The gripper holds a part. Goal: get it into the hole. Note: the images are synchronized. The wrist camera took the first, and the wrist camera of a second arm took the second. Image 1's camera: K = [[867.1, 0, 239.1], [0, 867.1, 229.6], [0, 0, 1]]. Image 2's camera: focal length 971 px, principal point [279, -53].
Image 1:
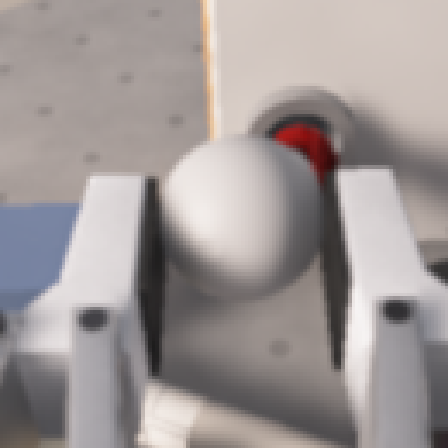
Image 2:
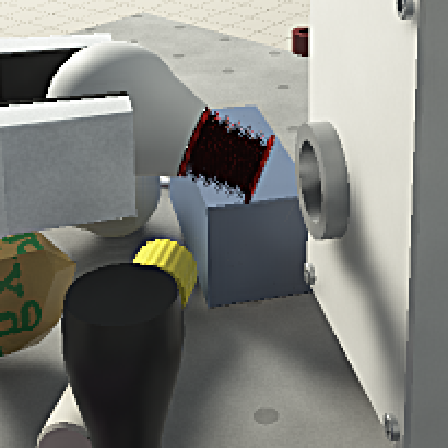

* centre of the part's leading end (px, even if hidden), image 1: [304, 162]
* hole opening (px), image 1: [300, 145]
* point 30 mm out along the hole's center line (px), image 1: [310, 234]
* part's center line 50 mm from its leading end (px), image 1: [211, 246]
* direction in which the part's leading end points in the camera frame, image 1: [0.38, -0.35, 0.85]
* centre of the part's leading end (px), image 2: [262, 170]
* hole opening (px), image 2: [310, 181]
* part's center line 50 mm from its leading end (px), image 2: [58, 85]
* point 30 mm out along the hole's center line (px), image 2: [178, 196]
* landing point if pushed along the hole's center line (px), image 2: [310, 165]
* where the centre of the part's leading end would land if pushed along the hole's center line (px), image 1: [301, 131]

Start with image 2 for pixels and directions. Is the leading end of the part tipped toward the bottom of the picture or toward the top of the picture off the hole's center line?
down

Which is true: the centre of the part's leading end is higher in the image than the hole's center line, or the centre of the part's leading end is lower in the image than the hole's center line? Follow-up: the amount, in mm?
higher, 3.4 mm

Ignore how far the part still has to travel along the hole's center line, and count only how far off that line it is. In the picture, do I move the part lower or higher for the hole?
Move it lower in the picture.

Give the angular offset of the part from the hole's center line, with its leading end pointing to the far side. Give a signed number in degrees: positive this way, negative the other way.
-12.7

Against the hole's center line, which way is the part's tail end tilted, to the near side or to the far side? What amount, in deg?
far side, 12.7 degrees

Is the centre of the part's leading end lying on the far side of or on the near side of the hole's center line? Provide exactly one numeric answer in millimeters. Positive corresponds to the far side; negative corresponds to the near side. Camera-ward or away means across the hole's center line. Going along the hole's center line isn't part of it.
-1.7

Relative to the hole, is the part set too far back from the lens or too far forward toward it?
Too far forward toward the lens, 1.7 mm.
